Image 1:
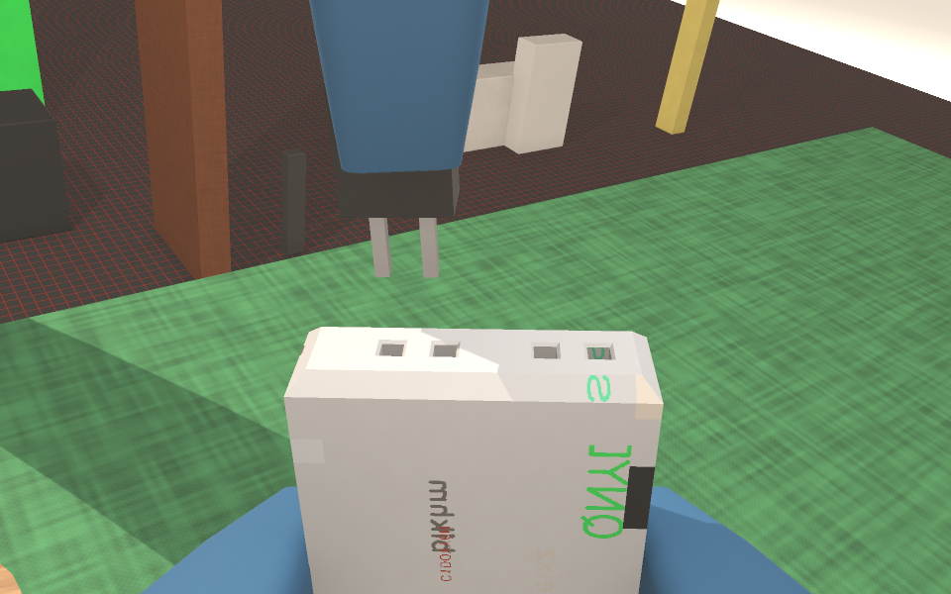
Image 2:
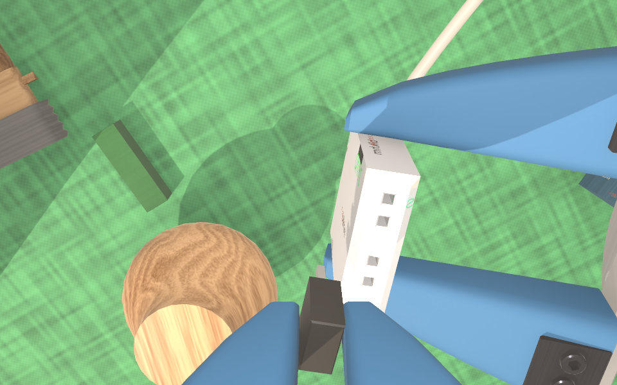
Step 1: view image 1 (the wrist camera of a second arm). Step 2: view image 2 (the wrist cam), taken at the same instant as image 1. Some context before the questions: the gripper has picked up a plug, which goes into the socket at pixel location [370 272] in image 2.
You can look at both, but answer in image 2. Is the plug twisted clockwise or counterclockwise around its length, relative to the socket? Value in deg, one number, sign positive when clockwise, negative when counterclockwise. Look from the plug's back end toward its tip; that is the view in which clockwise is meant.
2
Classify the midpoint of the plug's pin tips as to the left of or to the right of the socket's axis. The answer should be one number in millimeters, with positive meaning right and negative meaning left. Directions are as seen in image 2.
-11
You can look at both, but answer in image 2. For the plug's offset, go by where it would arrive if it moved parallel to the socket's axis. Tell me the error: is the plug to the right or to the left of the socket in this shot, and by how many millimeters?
To the left, 11 millimeters
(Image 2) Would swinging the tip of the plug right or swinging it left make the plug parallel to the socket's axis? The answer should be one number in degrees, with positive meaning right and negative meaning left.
1
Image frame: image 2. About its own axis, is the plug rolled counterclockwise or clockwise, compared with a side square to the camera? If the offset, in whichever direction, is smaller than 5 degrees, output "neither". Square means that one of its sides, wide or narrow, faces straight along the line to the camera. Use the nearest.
Clockwise
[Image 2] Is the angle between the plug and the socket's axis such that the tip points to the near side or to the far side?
Near side
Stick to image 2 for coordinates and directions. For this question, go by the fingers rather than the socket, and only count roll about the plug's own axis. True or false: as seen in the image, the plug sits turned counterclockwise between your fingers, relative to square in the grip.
False
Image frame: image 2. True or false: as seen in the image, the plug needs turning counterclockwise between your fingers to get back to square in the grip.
True
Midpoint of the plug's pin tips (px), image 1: [407, 273]
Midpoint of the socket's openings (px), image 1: [418, 348]
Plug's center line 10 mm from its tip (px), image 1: [400, 186]
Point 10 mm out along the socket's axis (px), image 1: [413, 254]
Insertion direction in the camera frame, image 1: [0.01, 0.86, 0.50]
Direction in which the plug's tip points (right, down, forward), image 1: [0.03, 0.85, 0.52]
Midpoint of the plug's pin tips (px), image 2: [317, 278]
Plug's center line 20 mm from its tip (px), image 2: [321, 342]
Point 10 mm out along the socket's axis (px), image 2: [376, 299]
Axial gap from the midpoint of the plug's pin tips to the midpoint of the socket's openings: 2 mm
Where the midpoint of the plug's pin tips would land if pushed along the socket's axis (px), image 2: [317, 273]
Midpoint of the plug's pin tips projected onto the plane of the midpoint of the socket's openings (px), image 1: [408, 289]
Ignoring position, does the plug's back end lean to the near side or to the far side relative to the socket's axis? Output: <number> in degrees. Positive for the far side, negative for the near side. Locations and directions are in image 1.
-1
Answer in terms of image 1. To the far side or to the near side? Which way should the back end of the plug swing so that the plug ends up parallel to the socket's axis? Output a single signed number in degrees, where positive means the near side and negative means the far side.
-1
